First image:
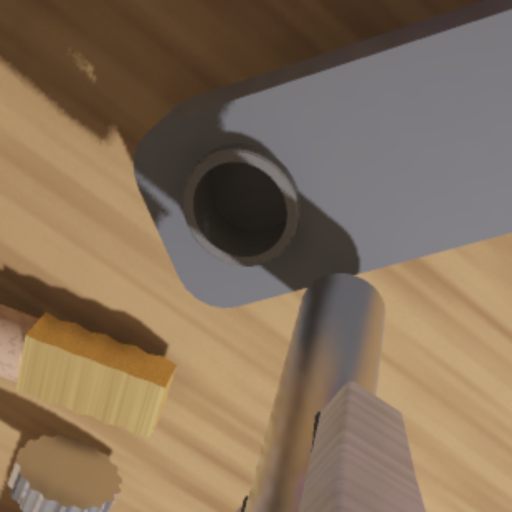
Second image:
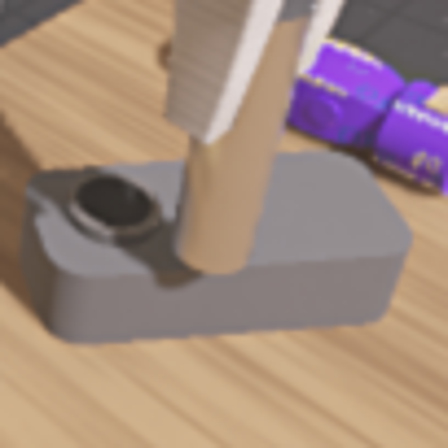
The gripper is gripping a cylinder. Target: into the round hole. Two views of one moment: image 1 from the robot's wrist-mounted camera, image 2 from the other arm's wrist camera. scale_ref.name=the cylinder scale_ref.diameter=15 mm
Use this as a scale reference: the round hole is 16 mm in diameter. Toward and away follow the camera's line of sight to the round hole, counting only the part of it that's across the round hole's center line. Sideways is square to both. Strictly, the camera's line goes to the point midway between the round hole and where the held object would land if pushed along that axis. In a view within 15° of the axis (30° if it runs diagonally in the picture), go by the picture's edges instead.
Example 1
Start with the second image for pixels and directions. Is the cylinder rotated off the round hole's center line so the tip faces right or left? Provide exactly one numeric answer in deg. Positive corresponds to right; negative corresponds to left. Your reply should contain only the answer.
+1
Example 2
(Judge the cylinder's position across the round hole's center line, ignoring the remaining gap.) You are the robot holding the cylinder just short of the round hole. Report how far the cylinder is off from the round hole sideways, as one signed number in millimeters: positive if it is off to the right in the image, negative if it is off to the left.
+19.8 mm
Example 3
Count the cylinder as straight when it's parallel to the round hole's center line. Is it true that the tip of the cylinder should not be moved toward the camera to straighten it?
No
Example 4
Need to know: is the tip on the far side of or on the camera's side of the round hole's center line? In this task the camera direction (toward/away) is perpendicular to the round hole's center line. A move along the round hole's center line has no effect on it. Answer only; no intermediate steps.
Camera's side
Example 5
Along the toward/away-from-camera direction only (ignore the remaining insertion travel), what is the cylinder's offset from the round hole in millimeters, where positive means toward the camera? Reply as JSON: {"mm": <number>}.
{"mm": 12.3}
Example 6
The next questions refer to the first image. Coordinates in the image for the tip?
(343, 312)
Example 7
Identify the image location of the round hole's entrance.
(240, 211)
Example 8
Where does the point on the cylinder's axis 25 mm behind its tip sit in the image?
(326, 399)
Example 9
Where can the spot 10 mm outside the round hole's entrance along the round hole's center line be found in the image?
(229, 231)
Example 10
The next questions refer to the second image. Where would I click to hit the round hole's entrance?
(113, 201)
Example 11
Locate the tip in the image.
(211, 242)
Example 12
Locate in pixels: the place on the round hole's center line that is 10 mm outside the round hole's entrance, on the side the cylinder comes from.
(119, 165)
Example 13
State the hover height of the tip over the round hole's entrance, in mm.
6.0 mm
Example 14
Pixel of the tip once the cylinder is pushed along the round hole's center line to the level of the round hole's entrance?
(206, 264)
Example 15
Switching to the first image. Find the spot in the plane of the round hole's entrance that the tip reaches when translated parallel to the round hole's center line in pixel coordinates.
(345, 298)
